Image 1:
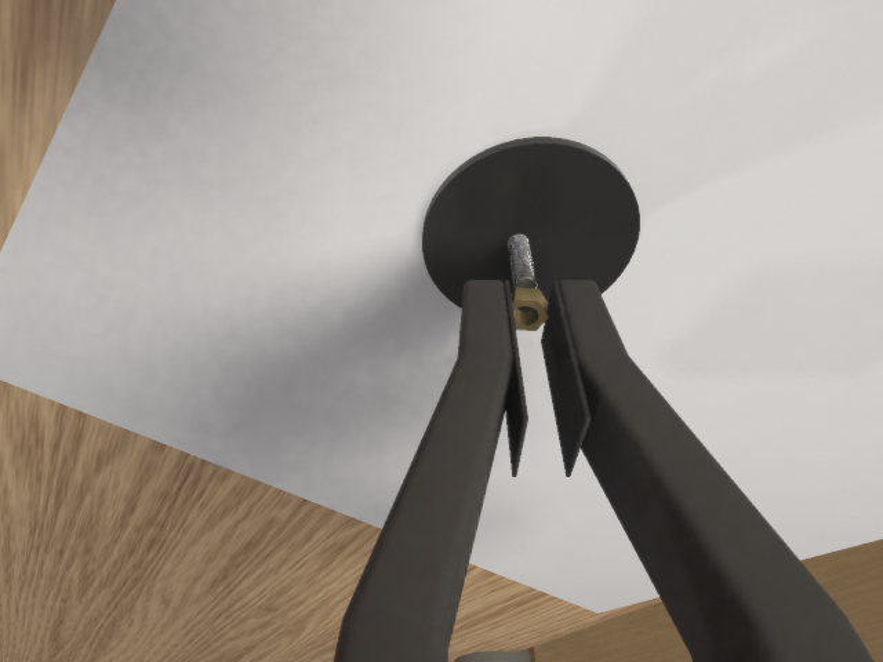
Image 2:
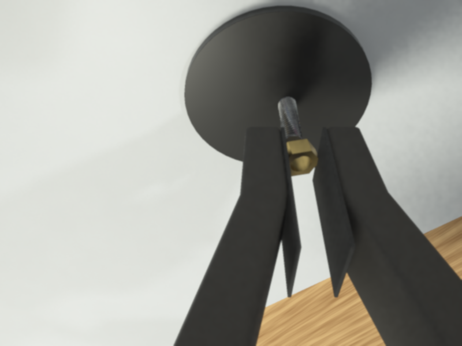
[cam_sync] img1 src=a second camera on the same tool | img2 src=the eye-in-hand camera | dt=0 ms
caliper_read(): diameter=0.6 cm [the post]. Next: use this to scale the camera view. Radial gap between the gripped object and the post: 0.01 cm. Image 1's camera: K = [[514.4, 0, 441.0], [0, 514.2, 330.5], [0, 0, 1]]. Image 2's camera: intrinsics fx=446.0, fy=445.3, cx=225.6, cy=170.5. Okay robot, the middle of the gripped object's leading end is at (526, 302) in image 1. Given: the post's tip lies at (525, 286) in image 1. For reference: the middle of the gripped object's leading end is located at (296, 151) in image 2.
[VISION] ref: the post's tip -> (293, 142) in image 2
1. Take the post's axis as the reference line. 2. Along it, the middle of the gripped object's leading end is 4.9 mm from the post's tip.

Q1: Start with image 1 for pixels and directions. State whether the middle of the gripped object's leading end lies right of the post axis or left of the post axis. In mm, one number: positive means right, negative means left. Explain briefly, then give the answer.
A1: Leading end at (526, 302), post at (525, 286)
Gap along the axis ≈ 4.9 mm
Pushed straight on, it lands at (524, 289)
Its miss has a component of 2.0 px left
Scale that way ≈ 3.97 px/mm
Offset = 2.0 / 3.97 = 0.5 mm
So: -0.5
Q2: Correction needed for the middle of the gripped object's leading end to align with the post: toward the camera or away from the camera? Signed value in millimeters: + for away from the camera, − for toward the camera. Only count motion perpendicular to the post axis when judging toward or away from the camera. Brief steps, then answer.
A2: Image 1: leading end at (526, 302), post at (525, 286)
Image 2: leading end at (296, 151), post at (293, 142)
Let g be the gap along the axis, d the offset away from image 1's camera, and s the offset to the right in image 1
s ≈ -0.5 mm
In image 1 it looks 3.9 mm out along the axis: 0.66 g + 0.75 d = 3.9
In image 2 it looks 2.7 mm out along the axis: 0.67 g - 0.74 d + 0.02 s = 2.7
Solving: g = 5.0 mm, d = 0.8 mm
So: -0.8
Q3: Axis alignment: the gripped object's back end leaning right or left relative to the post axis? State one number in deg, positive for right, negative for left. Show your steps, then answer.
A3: Leading end at (526, 302)
10 mm back along its center line: (524, 329)
If it were straight, that would be at (531, 331)
The difference has a component of 6.1 px left
At about 4.3 px/mm, that's 6.1 / 4.3 = 1.4 mm
Its back end leans asin(1.4 / 10) = 8° that way, so its leading end points right
So: -8
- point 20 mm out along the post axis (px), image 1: (535, 344)
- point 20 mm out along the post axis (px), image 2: (301, 192)
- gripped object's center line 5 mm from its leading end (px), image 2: (300, 163)
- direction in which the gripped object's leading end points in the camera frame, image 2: [-0.16, -0.73, 0.67]
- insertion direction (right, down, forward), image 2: [0.00, -0.71, 0.70]
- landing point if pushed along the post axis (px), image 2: (294, 140)
